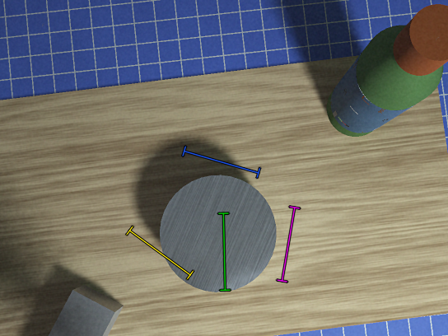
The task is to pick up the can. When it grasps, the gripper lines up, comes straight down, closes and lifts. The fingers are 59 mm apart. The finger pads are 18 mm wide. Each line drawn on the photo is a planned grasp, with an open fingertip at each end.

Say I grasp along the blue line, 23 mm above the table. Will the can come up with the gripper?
No.
